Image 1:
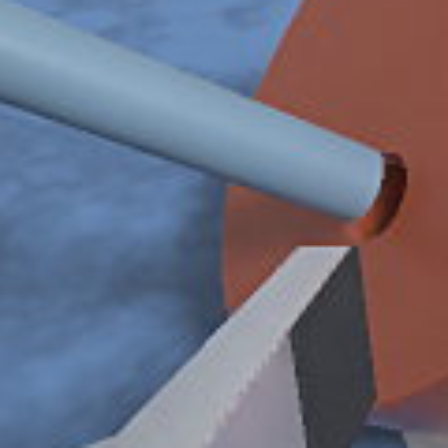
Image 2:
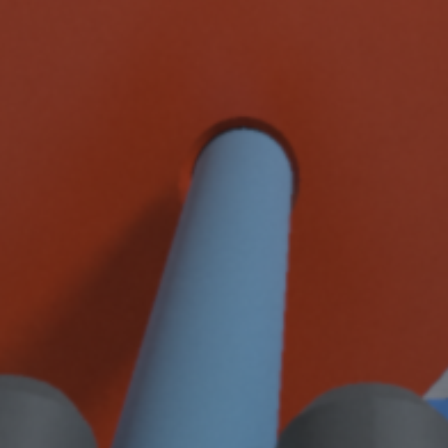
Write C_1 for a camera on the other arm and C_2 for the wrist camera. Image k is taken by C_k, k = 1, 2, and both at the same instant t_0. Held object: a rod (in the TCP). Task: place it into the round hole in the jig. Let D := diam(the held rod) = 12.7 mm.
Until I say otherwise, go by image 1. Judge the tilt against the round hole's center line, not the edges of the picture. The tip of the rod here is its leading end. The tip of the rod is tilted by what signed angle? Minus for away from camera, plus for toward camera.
+5°

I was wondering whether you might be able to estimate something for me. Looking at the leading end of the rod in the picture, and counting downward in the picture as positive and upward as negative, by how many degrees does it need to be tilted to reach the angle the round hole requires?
+2°

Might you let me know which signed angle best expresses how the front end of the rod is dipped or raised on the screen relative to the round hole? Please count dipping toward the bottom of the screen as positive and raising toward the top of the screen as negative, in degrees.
-2°

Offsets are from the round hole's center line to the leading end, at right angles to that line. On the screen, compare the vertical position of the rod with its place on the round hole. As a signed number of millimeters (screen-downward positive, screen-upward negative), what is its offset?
-0.8 mm

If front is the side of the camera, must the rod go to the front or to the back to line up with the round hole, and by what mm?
To the back, 0.6 mm.

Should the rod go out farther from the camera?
Yes
